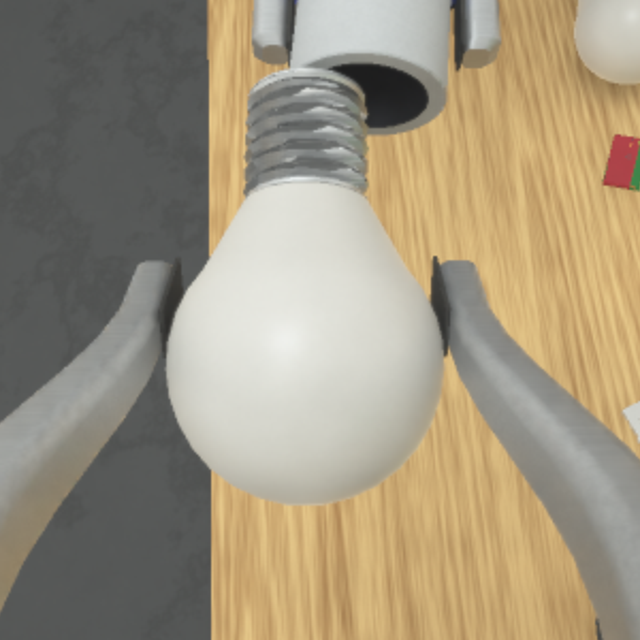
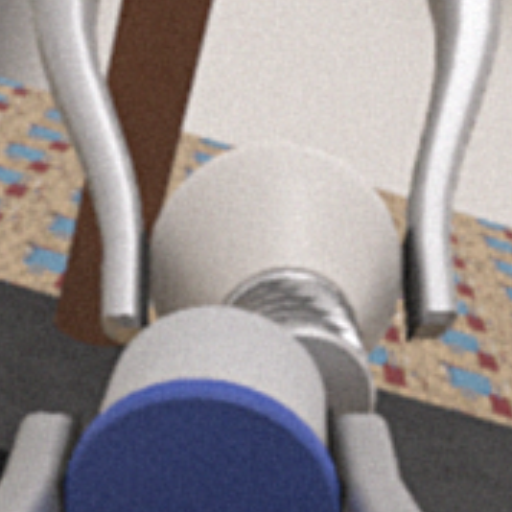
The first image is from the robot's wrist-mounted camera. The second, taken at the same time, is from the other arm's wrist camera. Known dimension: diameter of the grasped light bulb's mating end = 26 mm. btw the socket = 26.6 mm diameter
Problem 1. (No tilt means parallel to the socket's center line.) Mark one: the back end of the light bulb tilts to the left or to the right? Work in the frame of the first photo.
right

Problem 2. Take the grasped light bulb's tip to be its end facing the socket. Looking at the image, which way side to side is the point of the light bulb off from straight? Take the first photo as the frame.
Left

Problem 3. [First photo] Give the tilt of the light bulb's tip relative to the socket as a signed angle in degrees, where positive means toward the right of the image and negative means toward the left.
-5°

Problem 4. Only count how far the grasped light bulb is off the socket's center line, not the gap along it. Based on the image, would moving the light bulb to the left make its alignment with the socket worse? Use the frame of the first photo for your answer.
Yes

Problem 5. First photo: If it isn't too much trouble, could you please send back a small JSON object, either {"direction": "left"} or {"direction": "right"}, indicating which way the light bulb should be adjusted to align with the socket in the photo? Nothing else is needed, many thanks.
{"direction": "right"}
